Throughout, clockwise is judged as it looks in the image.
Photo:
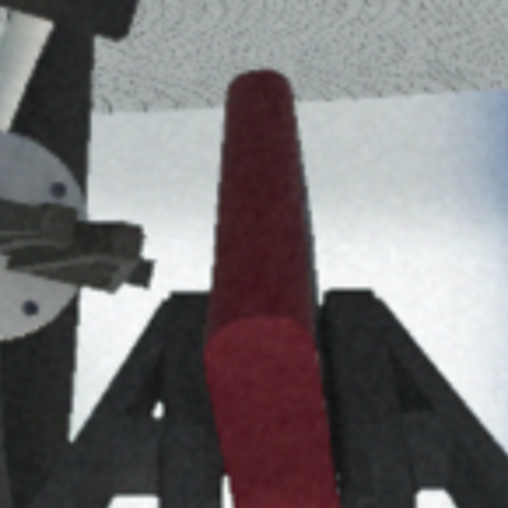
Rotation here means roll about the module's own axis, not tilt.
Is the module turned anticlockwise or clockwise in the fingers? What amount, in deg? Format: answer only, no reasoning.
9° anticlockwise
